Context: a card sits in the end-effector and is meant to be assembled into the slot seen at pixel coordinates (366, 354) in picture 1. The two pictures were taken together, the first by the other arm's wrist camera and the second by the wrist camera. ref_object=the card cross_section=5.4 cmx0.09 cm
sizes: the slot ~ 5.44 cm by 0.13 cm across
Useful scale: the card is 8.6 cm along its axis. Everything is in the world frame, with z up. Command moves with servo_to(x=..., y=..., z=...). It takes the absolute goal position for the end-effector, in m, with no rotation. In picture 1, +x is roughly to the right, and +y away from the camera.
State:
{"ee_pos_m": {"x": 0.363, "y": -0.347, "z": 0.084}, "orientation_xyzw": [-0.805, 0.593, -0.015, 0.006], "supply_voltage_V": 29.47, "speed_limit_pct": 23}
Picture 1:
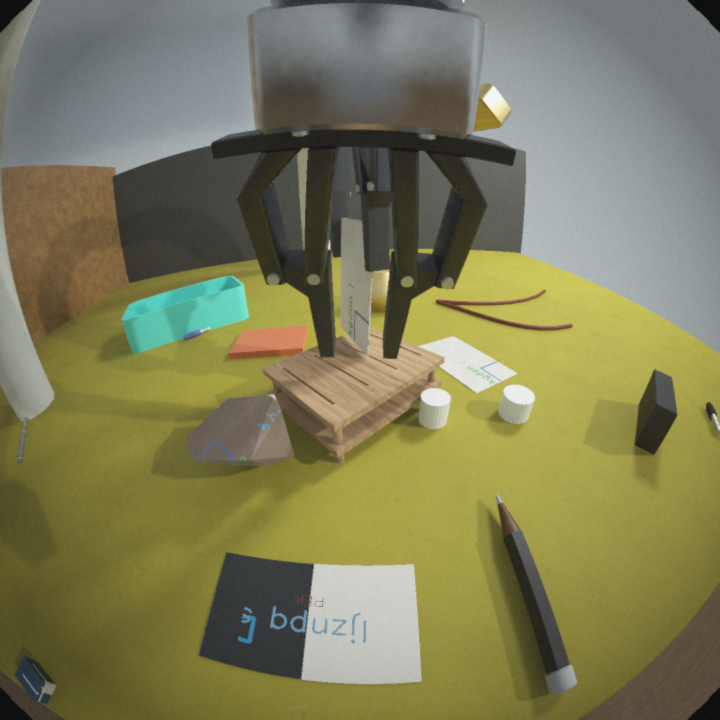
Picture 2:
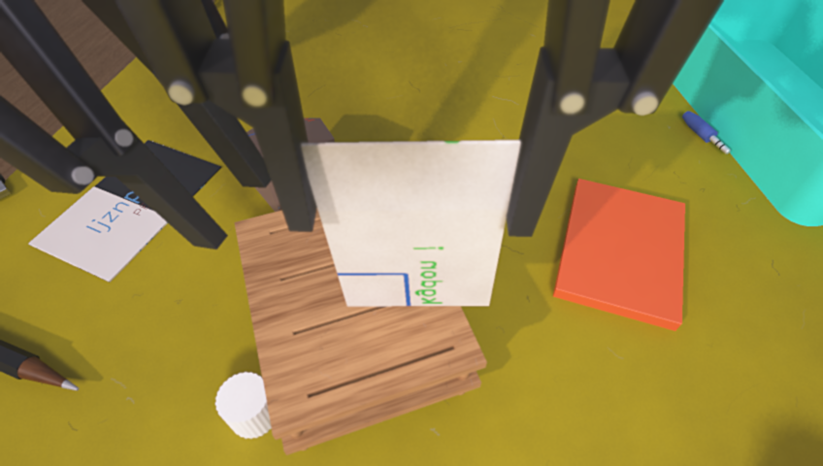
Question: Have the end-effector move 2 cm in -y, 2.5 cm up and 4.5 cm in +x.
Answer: servo_to(x=0.408, y=-0.367, z=0.109)
